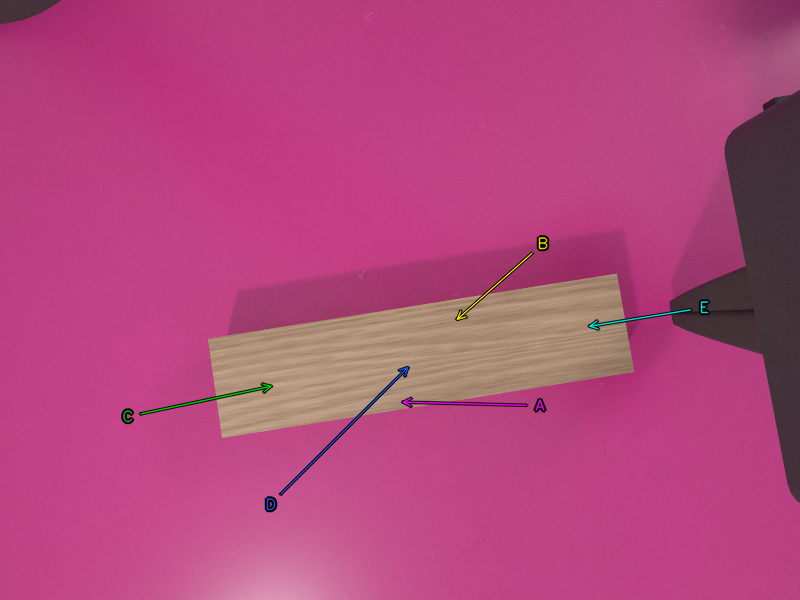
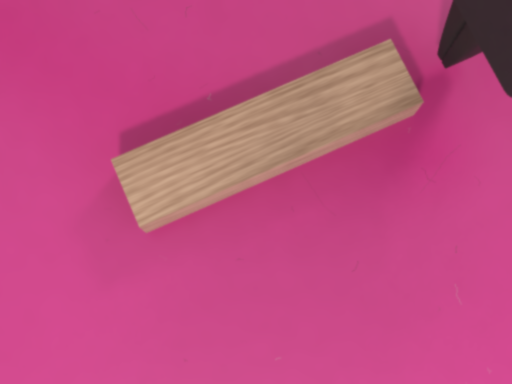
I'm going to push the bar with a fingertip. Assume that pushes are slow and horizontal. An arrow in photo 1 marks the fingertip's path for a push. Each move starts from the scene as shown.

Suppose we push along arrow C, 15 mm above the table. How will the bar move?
It slides along with almost no turn.

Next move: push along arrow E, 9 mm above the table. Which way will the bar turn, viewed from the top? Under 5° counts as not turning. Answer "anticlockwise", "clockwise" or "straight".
straight

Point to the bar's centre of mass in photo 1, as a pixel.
[419, 353]
